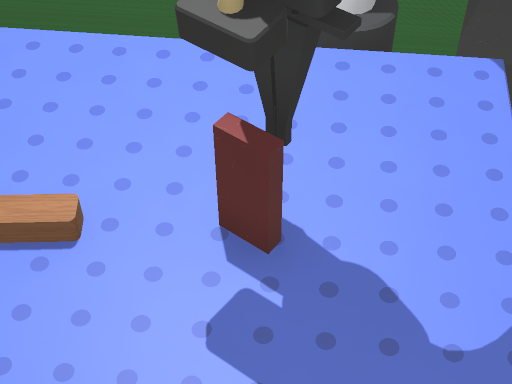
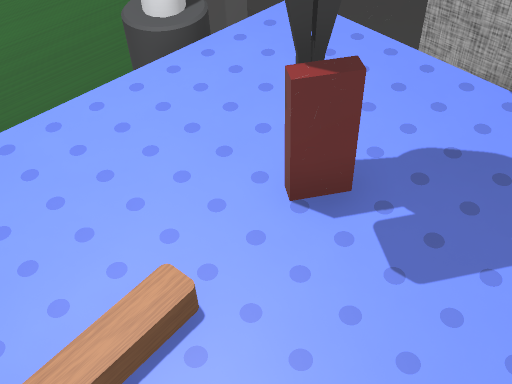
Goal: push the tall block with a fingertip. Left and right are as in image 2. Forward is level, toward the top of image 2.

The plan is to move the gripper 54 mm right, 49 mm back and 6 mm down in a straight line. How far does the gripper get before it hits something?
About 27 mm
